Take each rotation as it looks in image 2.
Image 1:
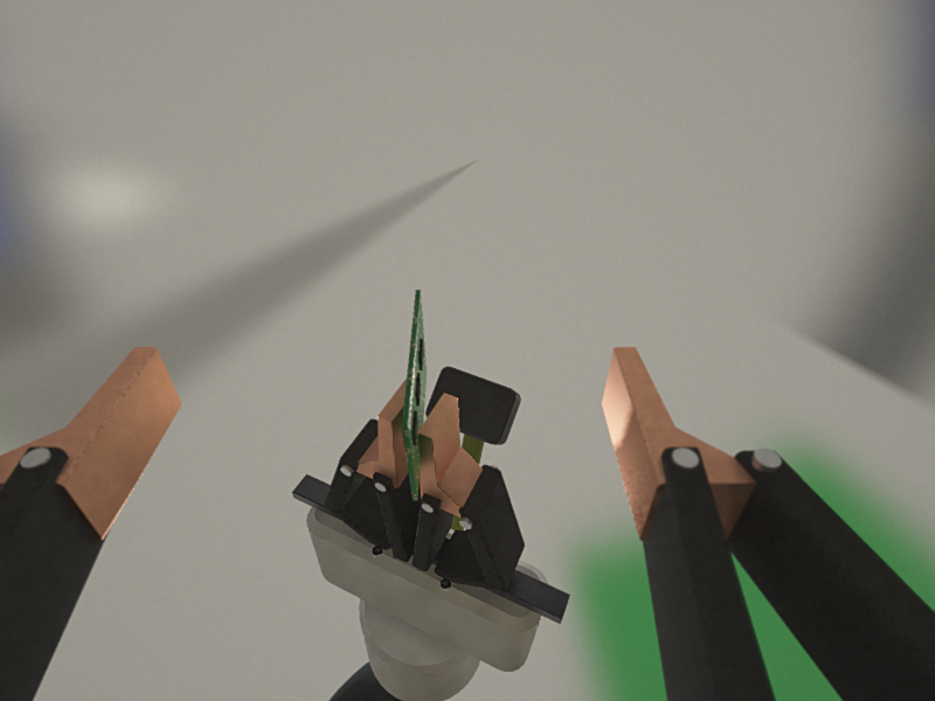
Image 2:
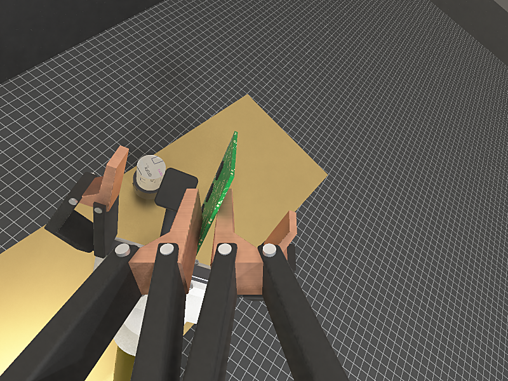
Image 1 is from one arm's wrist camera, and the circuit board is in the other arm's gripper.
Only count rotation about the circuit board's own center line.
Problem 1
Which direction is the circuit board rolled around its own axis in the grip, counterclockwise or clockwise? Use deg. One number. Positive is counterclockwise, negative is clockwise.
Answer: -24.3
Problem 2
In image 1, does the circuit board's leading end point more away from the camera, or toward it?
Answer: toward
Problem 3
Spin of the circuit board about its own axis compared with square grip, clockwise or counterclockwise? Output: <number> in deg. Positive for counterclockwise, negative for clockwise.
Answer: -24.3
